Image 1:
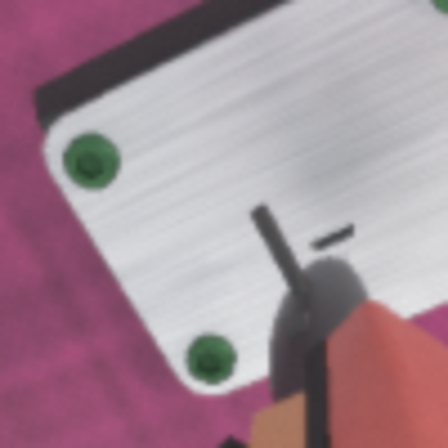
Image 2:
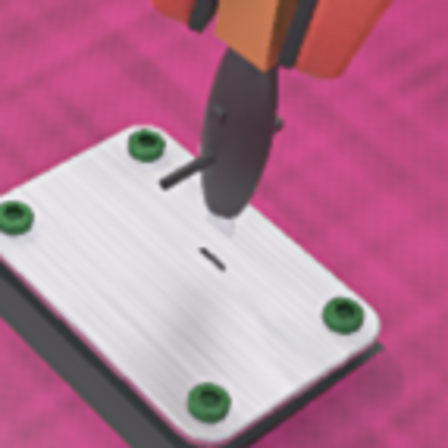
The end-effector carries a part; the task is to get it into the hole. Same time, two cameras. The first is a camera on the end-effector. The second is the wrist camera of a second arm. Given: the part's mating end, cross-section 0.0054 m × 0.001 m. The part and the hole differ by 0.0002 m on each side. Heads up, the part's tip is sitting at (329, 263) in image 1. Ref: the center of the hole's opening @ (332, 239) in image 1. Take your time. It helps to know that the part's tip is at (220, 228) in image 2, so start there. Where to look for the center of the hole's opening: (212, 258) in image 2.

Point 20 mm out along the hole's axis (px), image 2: (235, 165)
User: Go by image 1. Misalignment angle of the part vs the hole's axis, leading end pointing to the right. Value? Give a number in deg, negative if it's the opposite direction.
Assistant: -1
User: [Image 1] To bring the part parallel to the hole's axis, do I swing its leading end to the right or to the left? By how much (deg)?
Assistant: 1 deg right
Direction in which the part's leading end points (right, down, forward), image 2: [-0.01, 0.63, 0.78]
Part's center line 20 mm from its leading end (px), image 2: (237, 129)
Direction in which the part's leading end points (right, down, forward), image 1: [0.04, -0.50, 0.86]
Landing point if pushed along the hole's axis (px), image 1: (332, 238)
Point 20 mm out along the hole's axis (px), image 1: (323, 317)
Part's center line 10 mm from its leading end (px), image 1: (326, 299)
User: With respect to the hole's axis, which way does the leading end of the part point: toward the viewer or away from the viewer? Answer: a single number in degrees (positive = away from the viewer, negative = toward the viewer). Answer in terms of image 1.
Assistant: 2
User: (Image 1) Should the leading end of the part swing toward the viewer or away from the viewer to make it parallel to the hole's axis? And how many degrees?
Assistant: 2 deg toward
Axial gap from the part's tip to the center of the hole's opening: 6.8 mm
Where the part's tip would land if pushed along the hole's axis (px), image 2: (212, 259)
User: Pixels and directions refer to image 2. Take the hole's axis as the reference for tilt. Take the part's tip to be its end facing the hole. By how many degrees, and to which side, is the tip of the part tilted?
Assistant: 2° to the right
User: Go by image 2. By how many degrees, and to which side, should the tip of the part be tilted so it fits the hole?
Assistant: 2° to the left
